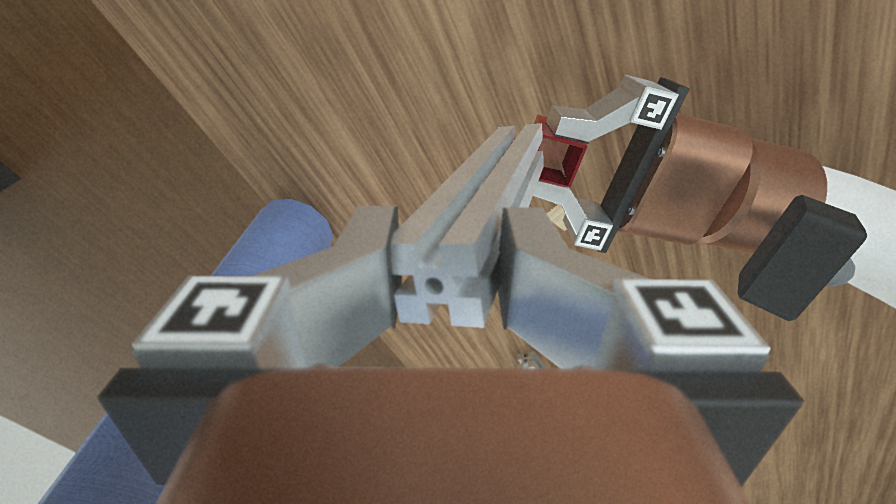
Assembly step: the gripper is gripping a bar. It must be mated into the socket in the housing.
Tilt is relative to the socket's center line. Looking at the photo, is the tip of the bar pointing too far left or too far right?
It's pointing too far right.

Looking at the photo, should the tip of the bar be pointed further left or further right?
It should be pointed further left.

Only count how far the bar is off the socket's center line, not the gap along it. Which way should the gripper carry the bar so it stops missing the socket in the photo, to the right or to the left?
It should carry it to the right.

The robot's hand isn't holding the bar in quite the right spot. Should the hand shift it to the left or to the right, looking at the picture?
It should shift it to the right.

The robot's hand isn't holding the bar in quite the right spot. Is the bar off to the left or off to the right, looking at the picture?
It's off to the left.

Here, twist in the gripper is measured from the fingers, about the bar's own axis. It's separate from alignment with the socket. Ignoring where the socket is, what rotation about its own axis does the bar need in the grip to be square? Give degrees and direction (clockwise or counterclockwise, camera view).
9° clockwise

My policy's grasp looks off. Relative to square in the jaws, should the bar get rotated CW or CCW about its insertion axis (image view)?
CW

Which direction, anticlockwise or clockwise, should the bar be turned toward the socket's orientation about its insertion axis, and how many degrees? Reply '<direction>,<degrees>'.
clockwise,22

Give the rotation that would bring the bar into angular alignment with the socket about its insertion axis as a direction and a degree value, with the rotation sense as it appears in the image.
clockwise 22 deg

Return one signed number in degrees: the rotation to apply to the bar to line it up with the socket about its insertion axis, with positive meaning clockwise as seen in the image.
22

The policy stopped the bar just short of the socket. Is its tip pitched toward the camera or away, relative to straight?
Its tip is pitched away from the camera.

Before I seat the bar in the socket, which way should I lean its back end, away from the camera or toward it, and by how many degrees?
Away from the camera, by 6 degrees.

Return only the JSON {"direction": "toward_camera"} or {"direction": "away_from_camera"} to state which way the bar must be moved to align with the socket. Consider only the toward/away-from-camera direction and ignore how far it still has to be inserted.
{"direction": "away_from_camera"}
